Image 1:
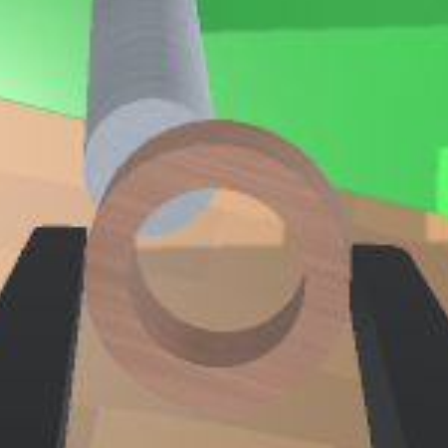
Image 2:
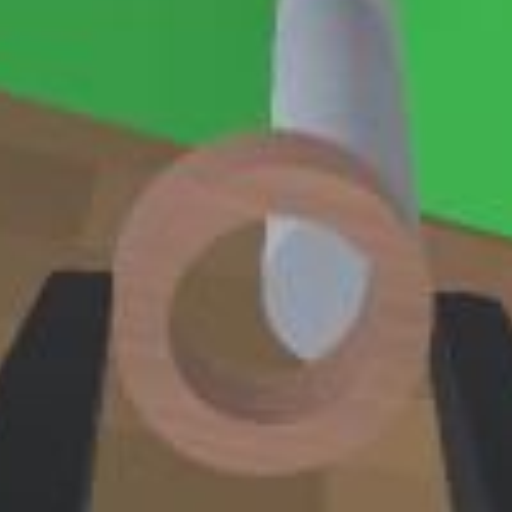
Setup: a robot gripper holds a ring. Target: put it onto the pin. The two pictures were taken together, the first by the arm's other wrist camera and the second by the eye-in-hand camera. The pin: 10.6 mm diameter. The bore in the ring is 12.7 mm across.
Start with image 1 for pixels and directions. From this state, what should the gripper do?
Swing the ring's rear end 7.6° right, pivoting on its leading end. Move the ring 0.5 cm left and 0.4 cm toward the camera. Then guide it straight on.
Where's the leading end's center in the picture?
(221, 246)
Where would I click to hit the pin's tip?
(151, 167)
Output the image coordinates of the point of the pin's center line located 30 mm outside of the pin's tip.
(161, 358)
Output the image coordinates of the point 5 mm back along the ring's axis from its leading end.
(216, 275)
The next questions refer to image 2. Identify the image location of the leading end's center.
(265, 276)
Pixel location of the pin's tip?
(345, 292)
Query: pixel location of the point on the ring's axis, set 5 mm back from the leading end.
(274, 318)
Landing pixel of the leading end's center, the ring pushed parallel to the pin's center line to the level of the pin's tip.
(267, 233)
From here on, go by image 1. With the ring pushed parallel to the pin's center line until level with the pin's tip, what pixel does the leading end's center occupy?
(217, 215)
